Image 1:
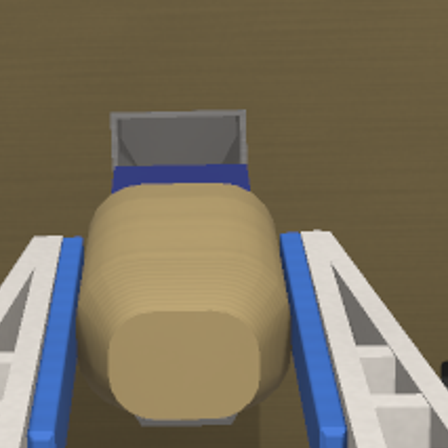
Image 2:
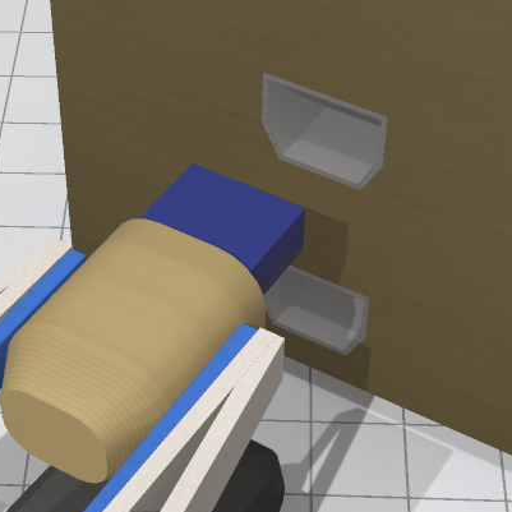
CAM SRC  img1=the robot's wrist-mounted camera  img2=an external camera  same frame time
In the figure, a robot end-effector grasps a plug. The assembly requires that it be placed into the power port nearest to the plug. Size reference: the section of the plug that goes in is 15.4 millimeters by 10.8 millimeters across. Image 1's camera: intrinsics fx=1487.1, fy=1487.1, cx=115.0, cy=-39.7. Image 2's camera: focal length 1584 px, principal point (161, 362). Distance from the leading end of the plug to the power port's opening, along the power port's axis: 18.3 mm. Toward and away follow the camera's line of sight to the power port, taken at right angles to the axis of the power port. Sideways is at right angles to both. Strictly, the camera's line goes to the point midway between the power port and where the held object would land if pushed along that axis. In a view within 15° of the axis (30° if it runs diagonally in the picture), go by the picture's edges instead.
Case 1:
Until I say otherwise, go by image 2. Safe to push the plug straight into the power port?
Yes. It's lined up and straight, so push it straight in.
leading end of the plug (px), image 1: (181, 208)
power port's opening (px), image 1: (179, 159)
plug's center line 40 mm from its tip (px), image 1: (183, 365)
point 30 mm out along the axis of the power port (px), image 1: (181, 246)
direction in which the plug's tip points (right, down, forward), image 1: [0.04, -0.19, 0.98]
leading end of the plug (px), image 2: (248, 218)
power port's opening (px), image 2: (321, 135)
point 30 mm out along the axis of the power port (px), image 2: (196, 276)
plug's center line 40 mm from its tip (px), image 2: (53, 436)
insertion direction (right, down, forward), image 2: [0.54, -0.63, 0.56]
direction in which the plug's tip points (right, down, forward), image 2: [0.55, -0.63, 0.56]
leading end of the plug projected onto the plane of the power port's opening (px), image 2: (322, 134)
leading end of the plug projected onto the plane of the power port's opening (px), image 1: (180, 158)
